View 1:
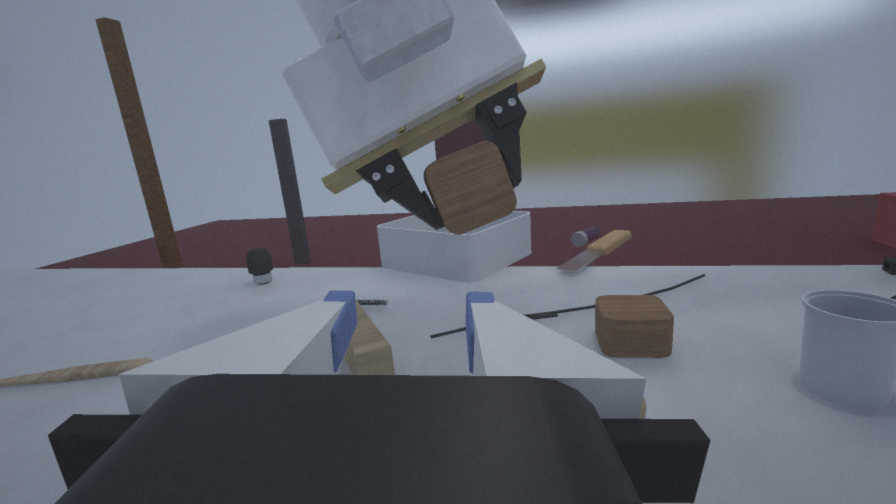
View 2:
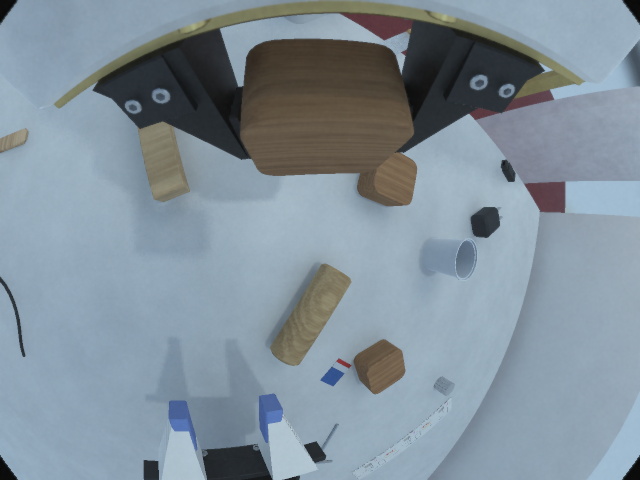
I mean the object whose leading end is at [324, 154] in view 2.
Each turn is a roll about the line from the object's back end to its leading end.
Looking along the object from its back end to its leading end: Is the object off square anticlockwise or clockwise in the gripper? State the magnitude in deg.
Anticlockwise, 6 degrees
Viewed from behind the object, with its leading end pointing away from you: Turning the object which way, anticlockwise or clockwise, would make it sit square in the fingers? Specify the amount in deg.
Clockwise, 6 degrees
